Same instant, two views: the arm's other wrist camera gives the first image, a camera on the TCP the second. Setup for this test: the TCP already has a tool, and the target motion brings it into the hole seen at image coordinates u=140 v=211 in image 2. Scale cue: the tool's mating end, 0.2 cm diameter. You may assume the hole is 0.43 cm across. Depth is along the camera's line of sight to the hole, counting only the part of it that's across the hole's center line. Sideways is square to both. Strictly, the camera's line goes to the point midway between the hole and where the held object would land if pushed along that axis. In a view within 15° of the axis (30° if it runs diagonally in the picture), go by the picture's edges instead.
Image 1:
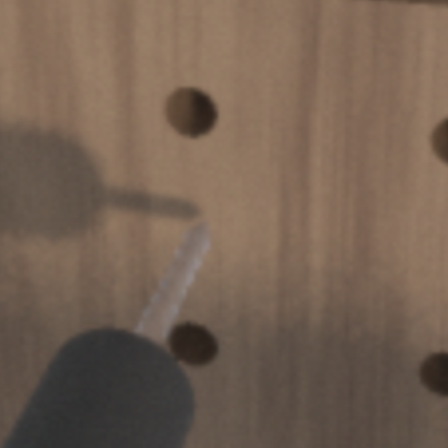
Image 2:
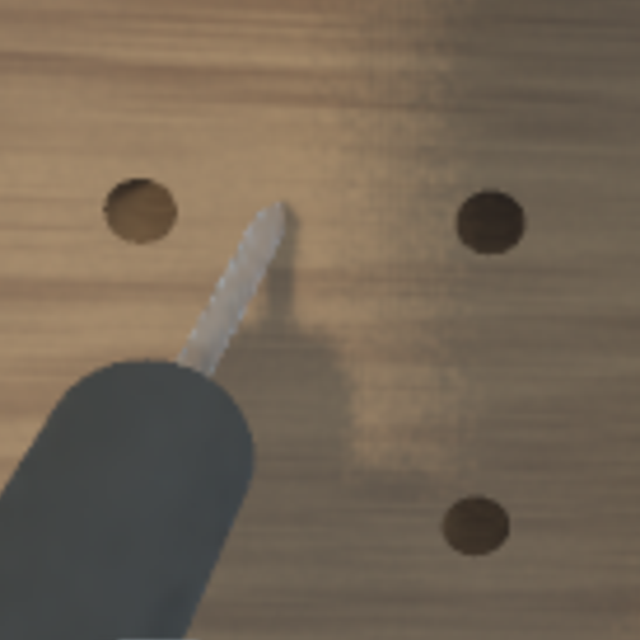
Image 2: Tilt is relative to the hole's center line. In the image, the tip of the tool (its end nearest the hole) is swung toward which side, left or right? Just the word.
right

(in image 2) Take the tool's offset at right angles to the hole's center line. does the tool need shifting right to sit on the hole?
no

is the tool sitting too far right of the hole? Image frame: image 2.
yes

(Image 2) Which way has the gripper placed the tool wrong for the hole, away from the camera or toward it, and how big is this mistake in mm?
Toward the camera, 4.7 mm.

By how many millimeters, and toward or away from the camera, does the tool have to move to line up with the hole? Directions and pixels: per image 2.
4.7 mm away from the camera.

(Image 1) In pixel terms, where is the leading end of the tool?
[206, 221]

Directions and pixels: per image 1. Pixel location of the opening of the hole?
[190, 112]

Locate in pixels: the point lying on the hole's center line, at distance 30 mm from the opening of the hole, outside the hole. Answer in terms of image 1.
[79, 298]

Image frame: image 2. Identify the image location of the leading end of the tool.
[280, 203]

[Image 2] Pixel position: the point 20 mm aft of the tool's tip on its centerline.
[191, 374]

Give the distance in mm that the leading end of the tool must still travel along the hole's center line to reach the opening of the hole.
1.5 mm

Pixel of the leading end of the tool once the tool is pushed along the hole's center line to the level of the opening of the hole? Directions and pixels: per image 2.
[285, 191]

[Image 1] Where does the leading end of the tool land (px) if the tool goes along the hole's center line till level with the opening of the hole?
[210, 213]

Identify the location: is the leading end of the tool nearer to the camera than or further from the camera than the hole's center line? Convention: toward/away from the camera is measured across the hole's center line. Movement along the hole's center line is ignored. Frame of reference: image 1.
Further

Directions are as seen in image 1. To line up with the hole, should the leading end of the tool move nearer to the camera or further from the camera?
Nearer
